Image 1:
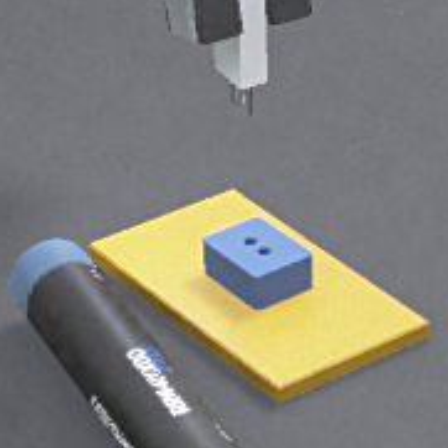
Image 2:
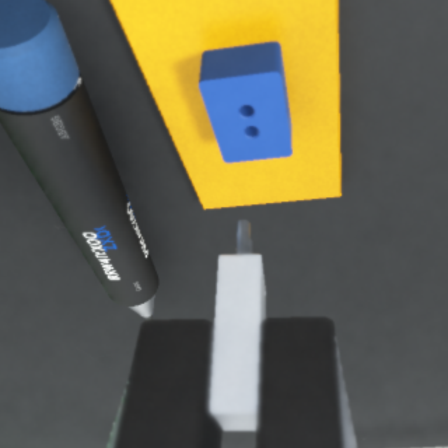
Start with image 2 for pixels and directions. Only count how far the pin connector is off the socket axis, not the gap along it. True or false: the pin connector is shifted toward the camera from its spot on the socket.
True

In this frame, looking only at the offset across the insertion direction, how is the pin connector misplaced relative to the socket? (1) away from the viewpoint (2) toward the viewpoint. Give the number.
2

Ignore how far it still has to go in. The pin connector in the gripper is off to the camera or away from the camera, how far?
To the camera, 5.1 mm.

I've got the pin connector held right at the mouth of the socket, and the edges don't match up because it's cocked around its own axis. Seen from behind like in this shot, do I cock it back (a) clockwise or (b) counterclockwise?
b
